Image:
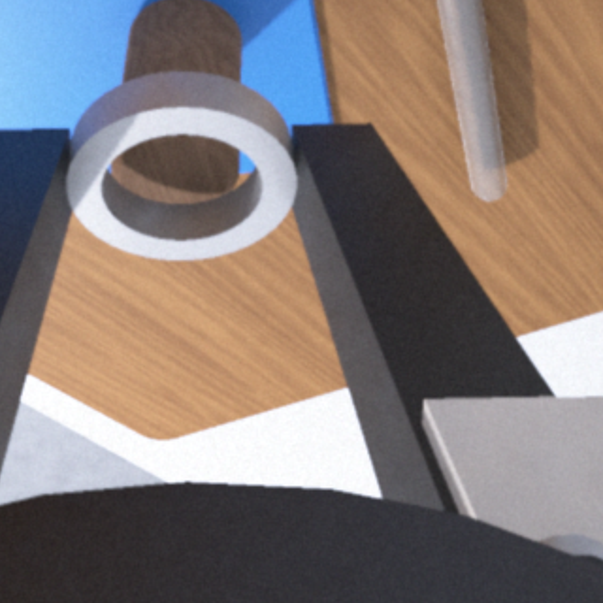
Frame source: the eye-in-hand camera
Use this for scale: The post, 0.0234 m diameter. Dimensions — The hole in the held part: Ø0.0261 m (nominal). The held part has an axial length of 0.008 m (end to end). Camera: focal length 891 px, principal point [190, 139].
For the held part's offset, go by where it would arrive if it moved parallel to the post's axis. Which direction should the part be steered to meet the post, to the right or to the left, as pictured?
It should be steered to the left.
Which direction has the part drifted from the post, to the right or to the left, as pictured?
It has drifted to the right.
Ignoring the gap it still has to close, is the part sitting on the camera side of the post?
Yes
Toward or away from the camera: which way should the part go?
Away from the camera
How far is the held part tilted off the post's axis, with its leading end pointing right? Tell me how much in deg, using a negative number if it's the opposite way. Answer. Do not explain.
-4
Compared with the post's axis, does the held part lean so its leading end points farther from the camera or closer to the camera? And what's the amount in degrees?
3° farther
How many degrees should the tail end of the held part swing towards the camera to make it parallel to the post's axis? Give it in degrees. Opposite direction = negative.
-3
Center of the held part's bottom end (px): [181, 153]
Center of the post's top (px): [174, 178]
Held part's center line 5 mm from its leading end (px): [181, 175]
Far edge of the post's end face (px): [171, 211]
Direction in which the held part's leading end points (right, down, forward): [-0.02, -0.71, 0.70]
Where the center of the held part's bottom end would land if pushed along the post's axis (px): [182, 141]
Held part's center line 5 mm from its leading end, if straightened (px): [179, 176]
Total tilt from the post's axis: 5°
